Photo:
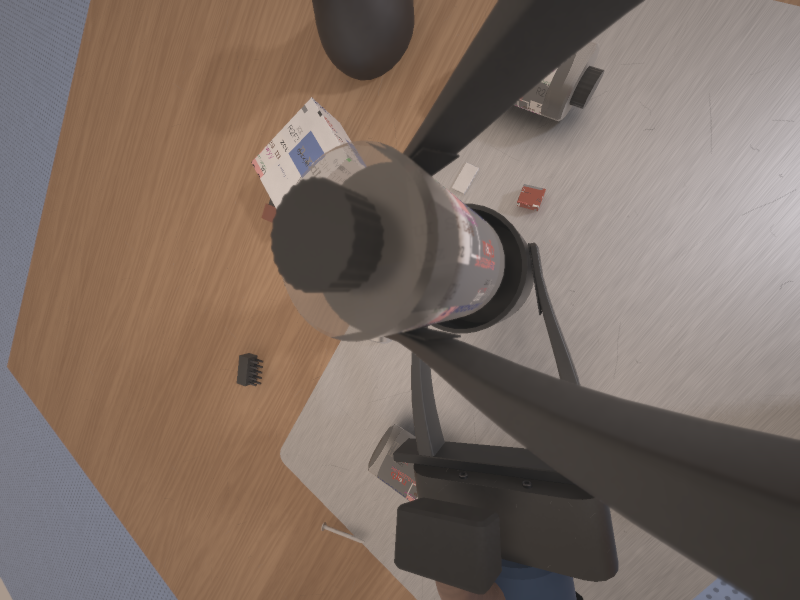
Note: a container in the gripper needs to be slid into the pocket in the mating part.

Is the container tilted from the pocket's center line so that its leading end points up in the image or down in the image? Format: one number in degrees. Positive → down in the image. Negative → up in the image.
0
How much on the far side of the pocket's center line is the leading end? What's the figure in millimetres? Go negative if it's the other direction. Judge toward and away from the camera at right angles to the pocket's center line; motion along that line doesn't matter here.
3.2
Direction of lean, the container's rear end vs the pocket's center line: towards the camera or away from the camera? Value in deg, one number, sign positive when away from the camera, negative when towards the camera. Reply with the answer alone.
0
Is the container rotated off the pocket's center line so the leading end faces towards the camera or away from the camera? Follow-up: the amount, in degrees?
0 degrees
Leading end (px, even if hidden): (450, 265)
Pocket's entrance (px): (457, 269)
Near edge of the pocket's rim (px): (519, 282)
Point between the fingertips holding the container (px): (393, 259)
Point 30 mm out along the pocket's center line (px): (436, 264)
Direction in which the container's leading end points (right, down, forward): [0.49, -0.03, 0.87]
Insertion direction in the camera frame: [0.48, -0.02, 0.88]
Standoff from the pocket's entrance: 3.1 mm
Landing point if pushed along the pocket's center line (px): (452, 265)
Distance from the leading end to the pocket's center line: 3.4 mm
